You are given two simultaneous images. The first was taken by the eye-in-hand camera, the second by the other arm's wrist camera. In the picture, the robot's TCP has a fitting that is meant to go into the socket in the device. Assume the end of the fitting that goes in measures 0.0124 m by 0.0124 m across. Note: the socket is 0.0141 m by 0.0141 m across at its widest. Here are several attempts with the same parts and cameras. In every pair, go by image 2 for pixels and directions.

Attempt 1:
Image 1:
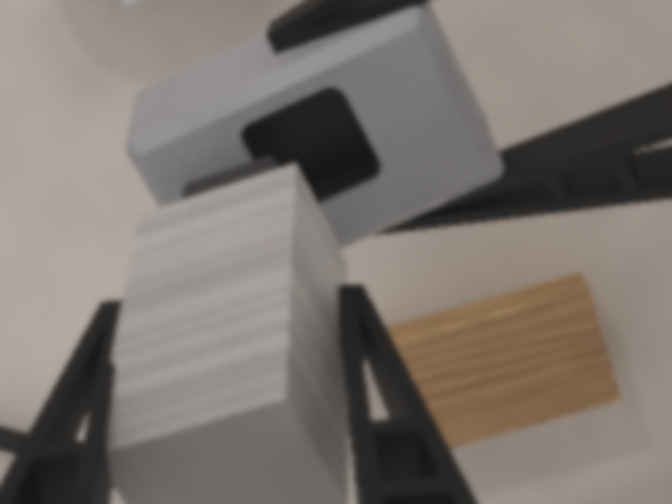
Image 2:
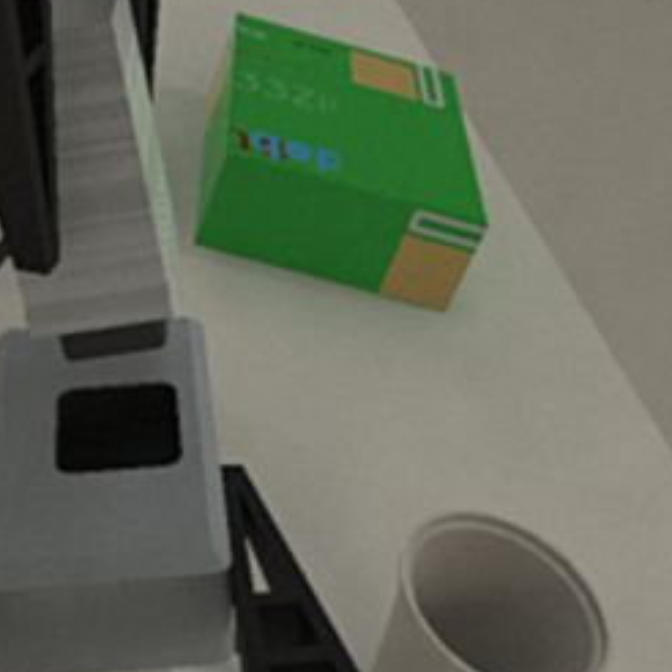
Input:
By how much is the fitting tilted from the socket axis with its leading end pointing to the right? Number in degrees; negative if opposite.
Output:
7
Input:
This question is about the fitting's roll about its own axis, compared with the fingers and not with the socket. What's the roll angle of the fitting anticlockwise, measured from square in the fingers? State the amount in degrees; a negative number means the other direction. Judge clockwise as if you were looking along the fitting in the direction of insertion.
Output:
21
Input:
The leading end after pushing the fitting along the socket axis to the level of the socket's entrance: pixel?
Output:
[122, 376]
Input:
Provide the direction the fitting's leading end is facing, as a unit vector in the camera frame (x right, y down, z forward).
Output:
[0.17, 0.92, 0.36]

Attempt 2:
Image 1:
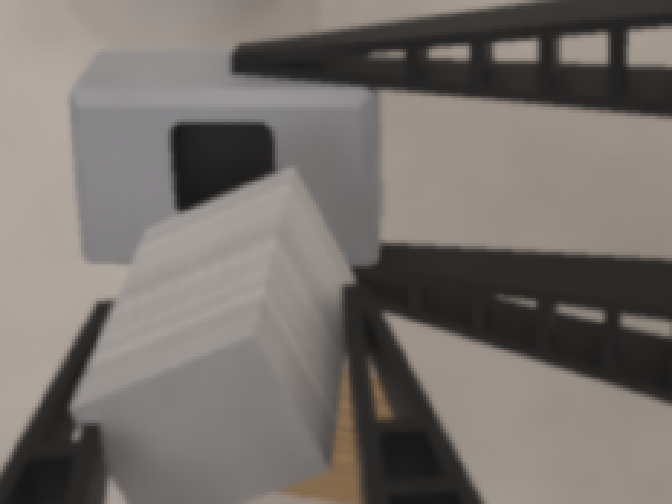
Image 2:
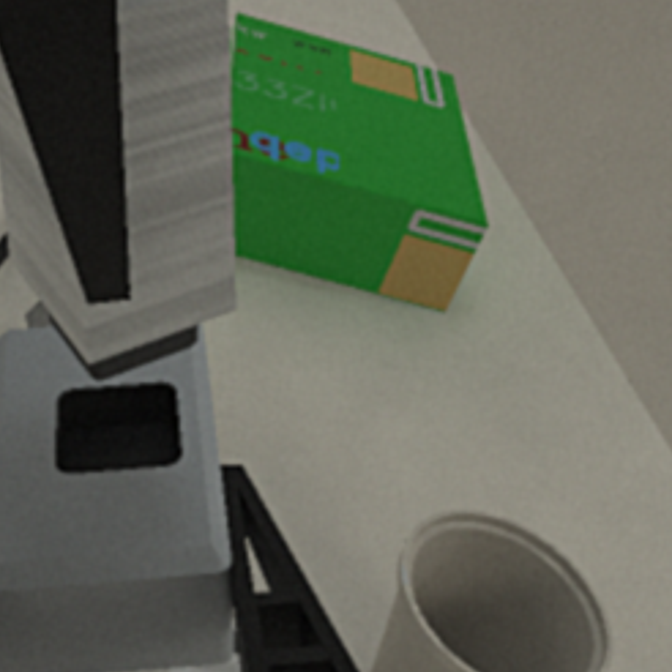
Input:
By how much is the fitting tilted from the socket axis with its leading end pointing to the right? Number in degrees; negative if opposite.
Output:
0
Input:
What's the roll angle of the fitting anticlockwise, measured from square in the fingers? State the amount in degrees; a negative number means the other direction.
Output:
24
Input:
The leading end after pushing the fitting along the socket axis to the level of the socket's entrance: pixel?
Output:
[133, 469]
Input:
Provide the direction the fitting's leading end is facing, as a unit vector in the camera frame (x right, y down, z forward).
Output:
[0.03, 0.88, 0.47]

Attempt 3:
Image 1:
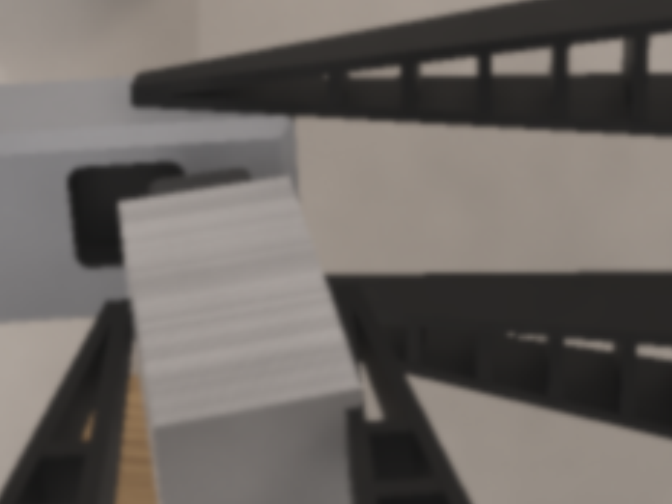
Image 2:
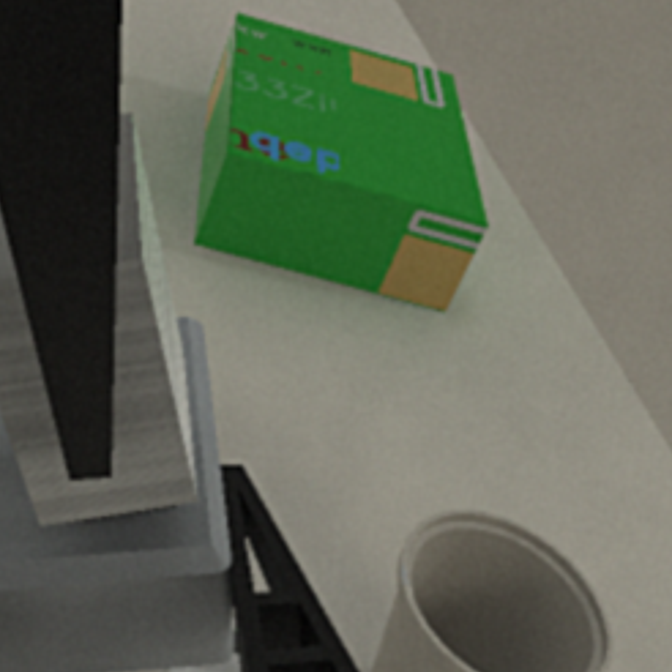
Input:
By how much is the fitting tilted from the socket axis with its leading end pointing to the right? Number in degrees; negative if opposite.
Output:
7
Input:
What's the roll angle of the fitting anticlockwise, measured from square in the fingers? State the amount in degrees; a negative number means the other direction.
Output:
-1
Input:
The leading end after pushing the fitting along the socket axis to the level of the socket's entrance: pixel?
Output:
[126, 481]
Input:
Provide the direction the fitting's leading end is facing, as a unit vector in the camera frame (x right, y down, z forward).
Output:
[0.13, 0.78, 0.61]

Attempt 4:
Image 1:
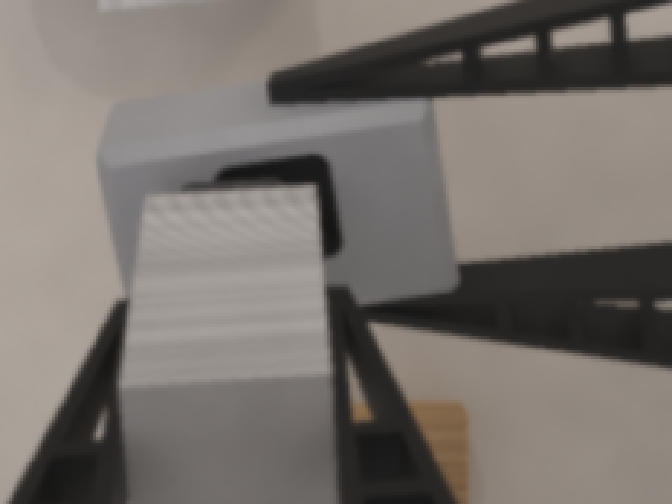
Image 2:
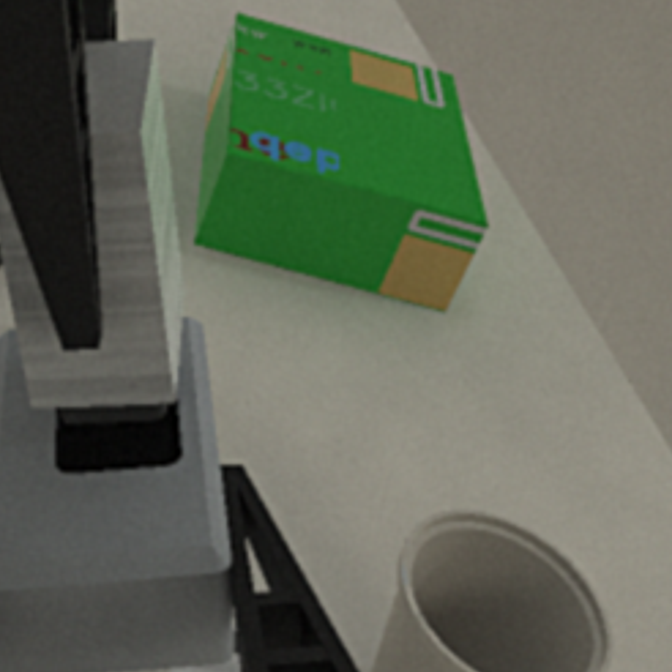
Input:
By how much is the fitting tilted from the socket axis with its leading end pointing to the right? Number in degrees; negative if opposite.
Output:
3
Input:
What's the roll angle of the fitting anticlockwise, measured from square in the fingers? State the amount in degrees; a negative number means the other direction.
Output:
0
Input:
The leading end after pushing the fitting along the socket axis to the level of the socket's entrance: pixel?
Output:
[118, 394]
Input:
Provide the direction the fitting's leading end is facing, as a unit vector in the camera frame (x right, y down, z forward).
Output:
[0.08, 0.87, 0.49]

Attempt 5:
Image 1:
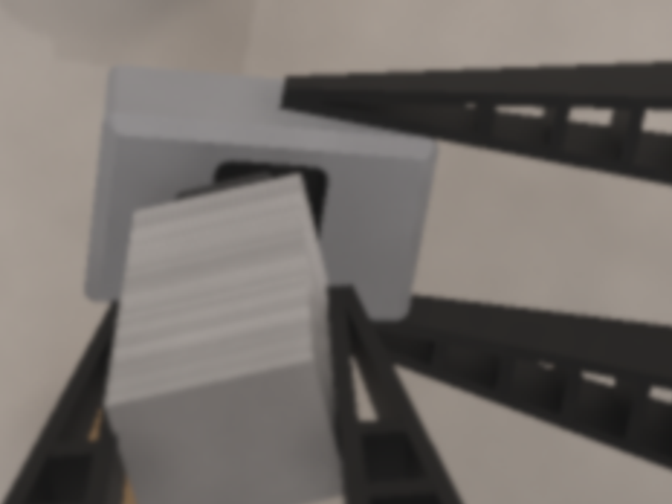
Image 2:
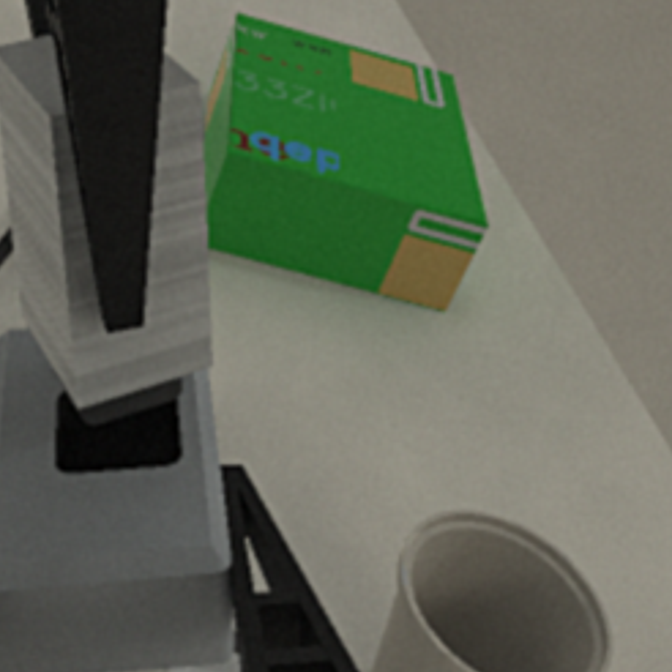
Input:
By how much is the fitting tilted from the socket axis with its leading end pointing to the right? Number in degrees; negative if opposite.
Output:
0
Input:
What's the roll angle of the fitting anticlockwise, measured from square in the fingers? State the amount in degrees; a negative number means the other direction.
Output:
10
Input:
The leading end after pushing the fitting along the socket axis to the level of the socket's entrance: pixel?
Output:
[118, 401]
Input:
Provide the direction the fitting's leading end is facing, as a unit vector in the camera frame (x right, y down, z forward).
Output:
[0.04, 0.91, 0.42]
